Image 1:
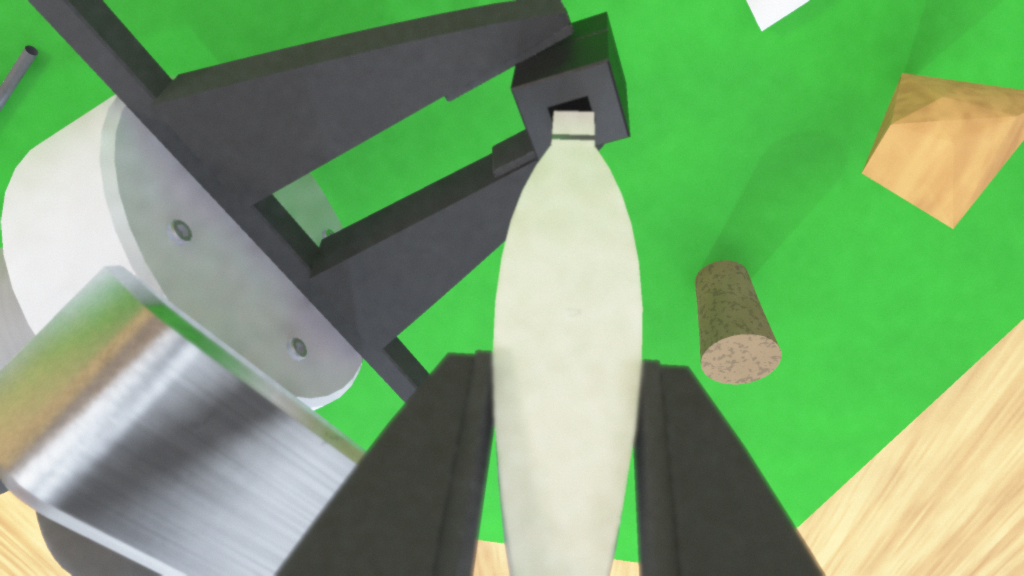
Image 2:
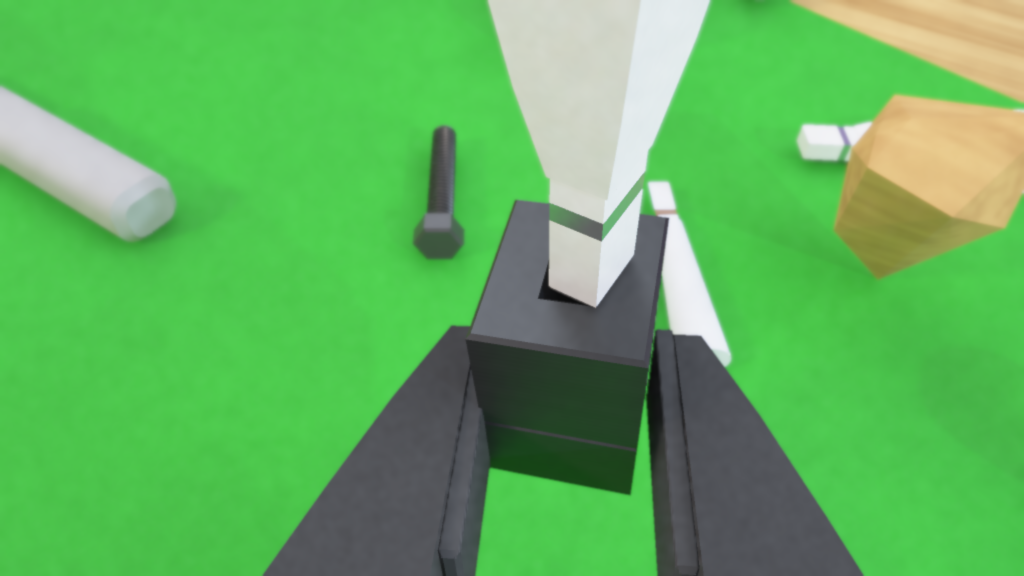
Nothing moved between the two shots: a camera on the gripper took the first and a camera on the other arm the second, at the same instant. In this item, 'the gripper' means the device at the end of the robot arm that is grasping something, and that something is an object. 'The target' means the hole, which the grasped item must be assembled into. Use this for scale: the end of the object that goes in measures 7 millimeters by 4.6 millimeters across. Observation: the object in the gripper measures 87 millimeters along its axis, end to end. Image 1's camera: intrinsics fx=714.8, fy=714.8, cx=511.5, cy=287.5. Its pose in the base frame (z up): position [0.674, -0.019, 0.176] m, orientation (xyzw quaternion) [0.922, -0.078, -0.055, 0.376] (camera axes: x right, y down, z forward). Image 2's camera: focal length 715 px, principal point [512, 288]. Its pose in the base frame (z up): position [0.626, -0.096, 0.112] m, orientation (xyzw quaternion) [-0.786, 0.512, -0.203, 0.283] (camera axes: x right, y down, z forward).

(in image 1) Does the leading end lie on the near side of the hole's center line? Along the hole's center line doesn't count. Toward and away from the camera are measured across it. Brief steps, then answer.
Image 1: leading end at [573, 122], hole at [571, 114]
Image 2: leading end at [591, 272], hole at [574, 271]
Let g be the gap along the axis, d the offset away from image 1's camera, and s the offset to the right in image 1
s ≈ 0.5 mm
In image 1 it looks 1.5 mm out along the axis: 0.44 g + 0.9 d = 1.5
In image 2 it looks -0.1 mm out along the axis: 0.67 g - 0.37 d + 0.64 s = -0.1
Solving: g = 0.2 mm, d = 1.6 mm
Final answer: No
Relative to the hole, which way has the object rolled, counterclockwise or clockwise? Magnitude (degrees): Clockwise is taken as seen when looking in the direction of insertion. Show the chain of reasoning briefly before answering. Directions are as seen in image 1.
Across its leading end, its midline runs from [553, 122] to [593, 123]
Matched to the hole, that would run from [554, 128] to [592, 117]
So it's rolled about 19° clockwise
Final answer: Clockwise, 19°
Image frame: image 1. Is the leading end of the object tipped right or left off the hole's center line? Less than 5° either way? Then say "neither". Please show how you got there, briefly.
Leading end at [573, 122]
50 mm back along its center line: [567, 319]
If it were straight, that would be at [564, 309]
The difference has a component of 3.8 px right
At about 8.08 px/mm, that's 3.8 / 8.08 = 0.5 mm
Its back end leans asin(0.5 / 50) = 1° that way, so its leading end points left
Final answer: neither
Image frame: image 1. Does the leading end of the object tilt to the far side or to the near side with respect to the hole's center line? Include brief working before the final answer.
If it were straight, the object would be seen about 27° from end-on
It's seen about 29° from end-on
Its back end leans 29 - 27 = 2° to the far side, so its leading end points to the near side
Final answer: Near side
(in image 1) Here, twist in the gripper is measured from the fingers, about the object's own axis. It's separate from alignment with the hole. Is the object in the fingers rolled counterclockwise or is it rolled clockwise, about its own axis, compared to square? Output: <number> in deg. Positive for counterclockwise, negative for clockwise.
0
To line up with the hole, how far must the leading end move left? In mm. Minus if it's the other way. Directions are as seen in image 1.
0.5
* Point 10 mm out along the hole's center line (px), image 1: [569, 141]
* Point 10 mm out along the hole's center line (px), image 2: [573, 185]
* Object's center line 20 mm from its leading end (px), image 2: [606, 71]
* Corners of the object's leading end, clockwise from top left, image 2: [588, 238], [633, 257], [595, 309], [549, 288]
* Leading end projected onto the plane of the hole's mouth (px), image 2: [591, 274]
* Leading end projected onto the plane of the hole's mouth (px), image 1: [573, 122]
